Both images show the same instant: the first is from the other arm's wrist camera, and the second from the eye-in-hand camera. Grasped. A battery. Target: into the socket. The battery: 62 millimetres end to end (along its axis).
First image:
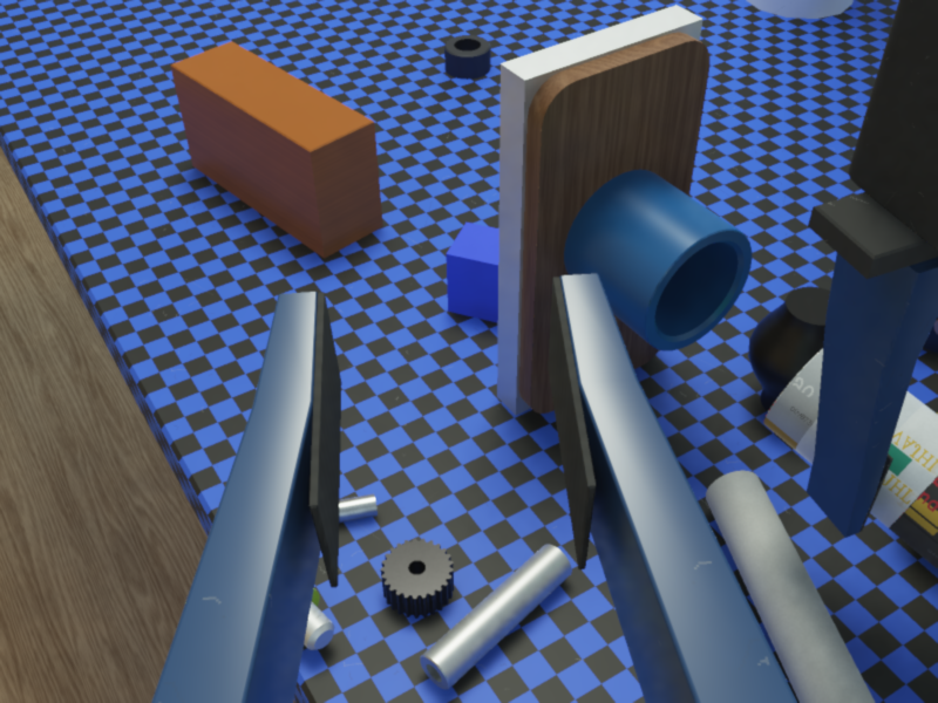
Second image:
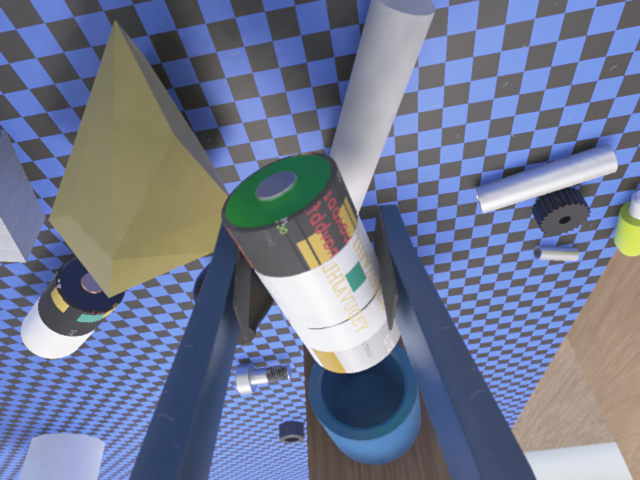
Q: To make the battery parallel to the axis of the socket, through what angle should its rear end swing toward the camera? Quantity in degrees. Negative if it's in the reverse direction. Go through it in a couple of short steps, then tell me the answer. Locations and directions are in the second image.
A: Tip at [354, 330]
50 mm back along its center line: [294, 220]
If it were straight, that would be at [325, 241]
The difference has a component of 34.9 px away from the camera
At about 2.86 px/mm, that's 34.9 / 2.86 = 12.2 mm
Its rear end leans asin(12.2 / 50) = 14° that way, so its tip points toward the camera
So: 14

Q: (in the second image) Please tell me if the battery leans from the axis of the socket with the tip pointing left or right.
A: Right
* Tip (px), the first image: [800, 381]
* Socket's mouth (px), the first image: [700, 292]
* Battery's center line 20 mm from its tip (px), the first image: [856, 426]
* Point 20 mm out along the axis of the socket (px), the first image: [744, 325]
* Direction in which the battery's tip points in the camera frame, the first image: [-0.68, -0.63, 0.38]
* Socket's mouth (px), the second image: [361, 382]
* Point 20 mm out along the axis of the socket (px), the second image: [354, 364]
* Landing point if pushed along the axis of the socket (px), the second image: [371, 381]
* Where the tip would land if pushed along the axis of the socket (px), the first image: [690, 297]

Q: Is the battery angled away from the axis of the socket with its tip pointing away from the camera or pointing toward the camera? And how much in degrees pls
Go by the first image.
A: 16° toward

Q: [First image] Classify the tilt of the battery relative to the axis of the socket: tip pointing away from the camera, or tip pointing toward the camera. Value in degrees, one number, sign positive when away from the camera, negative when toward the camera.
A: -16
